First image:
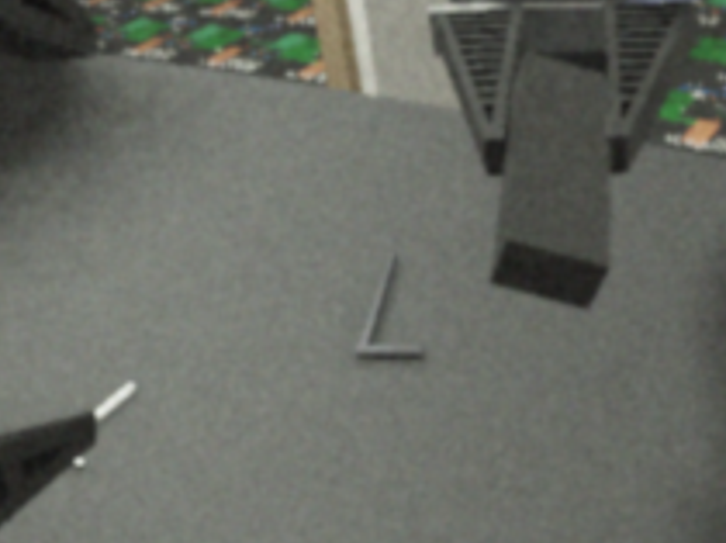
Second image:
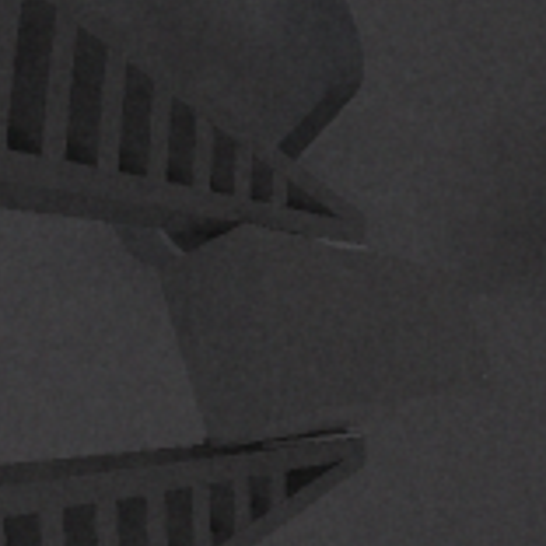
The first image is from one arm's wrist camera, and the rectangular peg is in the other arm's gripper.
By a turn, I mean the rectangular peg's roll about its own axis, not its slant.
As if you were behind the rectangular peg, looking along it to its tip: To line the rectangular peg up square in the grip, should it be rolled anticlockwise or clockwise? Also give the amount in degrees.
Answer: Clockwise, 21°
